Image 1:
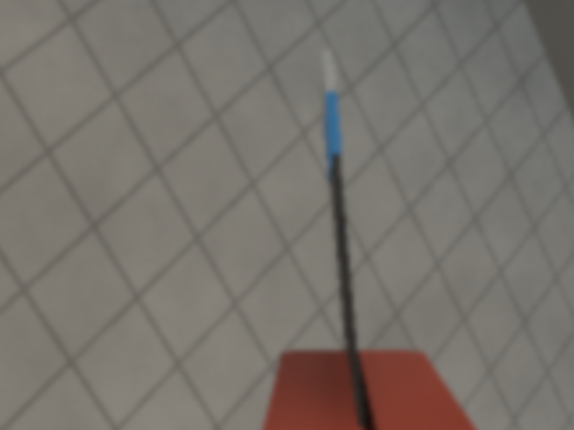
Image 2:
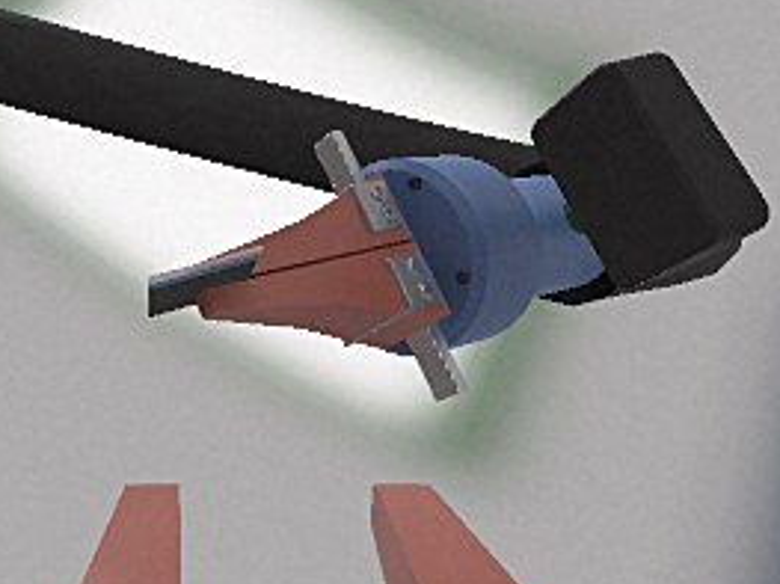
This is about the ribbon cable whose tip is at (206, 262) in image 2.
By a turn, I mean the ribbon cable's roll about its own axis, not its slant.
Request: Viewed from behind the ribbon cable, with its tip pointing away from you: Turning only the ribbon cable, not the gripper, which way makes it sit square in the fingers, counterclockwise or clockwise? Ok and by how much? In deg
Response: 5 degrees clockwise

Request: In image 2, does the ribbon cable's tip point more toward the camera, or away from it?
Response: Toward
